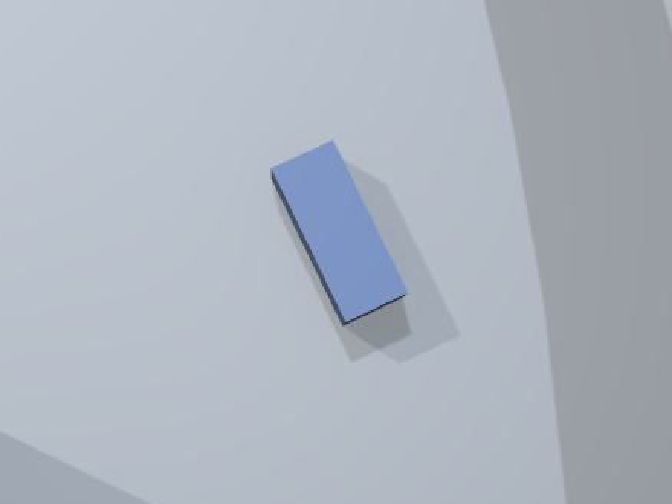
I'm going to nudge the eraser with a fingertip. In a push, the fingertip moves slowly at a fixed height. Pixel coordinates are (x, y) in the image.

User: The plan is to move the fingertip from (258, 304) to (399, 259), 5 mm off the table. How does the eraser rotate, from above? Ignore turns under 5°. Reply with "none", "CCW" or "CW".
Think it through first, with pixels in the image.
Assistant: In the image, it goes mostly right.
The center of mass is at (337, 234).
The push's line passes below the center of mass.
Pushing right, below the center of mass, turns it counterclockwise.
Answer: CCW
